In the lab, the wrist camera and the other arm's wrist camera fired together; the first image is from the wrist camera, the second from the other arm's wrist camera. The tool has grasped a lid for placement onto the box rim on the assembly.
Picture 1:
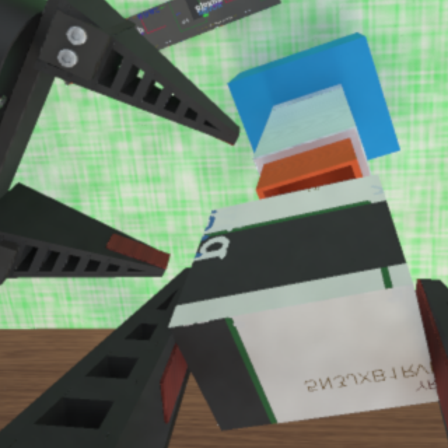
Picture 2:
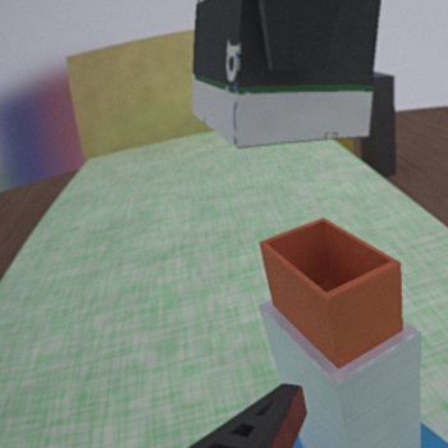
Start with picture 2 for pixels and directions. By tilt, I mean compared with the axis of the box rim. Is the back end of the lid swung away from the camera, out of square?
Yes

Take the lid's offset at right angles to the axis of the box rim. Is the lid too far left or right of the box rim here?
left

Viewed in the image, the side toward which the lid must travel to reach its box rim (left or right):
Right

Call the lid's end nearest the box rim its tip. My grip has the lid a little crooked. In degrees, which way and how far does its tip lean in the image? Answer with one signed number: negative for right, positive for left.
7°

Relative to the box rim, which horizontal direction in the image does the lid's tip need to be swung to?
Right

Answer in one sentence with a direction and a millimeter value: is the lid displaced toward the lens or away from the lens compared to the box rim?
It is displaced 3.8 mm toward the lens.
